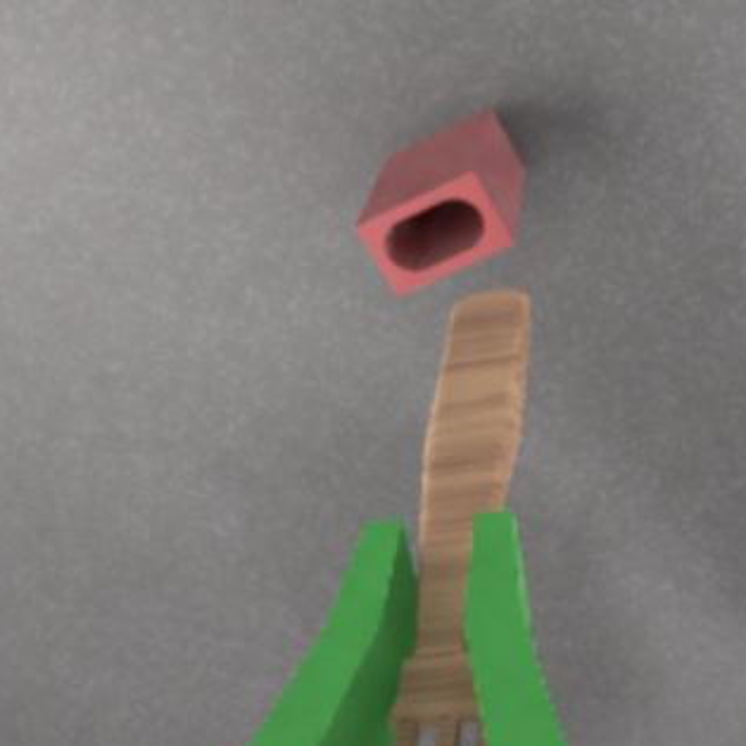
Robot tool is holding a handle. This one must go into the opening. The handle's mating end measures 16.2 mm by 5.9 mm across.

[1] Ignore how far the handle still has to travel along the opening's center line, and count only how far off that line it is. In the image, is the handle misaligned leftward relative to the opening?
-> No
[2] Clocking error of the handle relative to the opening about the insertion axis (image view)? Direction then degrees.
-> CW 15 deg
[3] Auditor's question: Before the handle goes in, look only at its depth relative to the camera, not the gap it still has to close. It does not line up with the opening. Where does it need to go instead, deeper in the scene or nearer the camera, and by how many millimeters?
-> Nearer the camera, 4.8 mm
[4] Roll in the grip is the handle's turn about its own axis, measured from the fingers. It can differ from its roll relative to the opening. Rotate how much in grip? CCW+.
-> -5°
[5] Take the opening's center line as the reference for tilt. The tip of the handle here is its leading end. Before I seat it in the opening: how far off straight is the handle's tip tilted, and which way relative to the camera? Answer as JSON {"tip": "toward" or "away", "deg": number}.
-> {"tip": "toward", "deg": 3}
